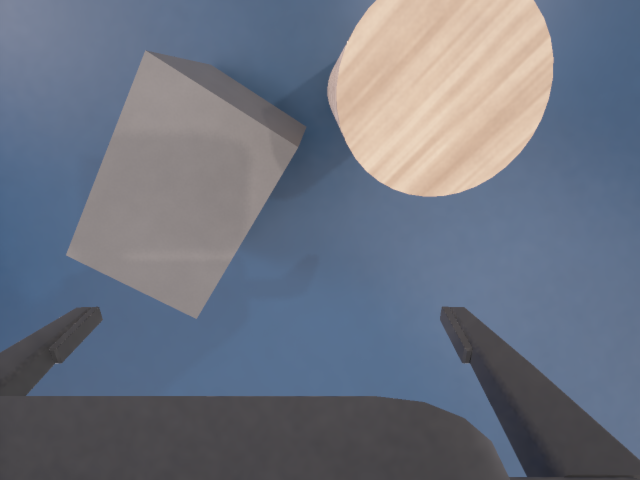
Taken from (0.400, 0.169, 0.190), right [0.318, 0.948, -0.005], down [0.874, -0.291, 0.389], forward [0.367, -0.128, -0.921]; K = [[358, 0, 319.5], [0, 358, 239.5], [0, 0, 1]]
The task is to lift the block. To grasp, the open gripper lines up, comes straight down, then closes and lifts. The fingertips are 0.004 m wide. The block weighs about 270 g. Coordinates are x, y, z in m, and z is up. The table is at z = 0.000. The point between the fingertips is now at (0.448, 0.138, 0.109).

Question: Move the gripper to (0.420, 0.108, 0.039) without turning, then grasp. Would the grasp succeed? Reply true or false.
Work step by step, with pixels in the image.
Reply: Open fingertips: (97, 185) and (308, 185)
Their height above the table: 0.039 m
Way in: clear.
The fingers overlap it by 0.030 m from their tips.
Width at the pads: 0.065 m
Once gripped, the pads press on it about 30° from head-on.
Weight: about 270 g
Center of mass: (204, 181), 0.001 m horizontally from the middle of where it's gripped
The pads can hold that.
Answer: true

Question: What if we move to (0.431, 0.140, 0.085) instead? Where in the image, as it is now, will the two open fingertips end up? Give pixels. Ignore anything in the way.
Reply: (120, 225) and (411, 224)

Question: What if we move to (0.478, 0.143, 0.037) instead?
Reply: (228, 274) and (417, 274)

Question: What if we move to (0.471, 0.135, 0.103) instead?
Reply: (143, 363) and (439, 363)

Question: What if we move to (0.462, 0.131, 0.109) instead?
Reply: (105, 357) and (423, 357)

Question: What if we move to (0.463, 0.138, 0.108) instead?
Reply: (131, 353) and (449, 353)

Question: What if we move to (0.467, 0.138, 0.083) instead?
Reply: (170, 314) and (427, 314)

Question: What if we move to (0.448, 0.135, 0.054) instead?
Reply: (170, 238) and (392, 238)
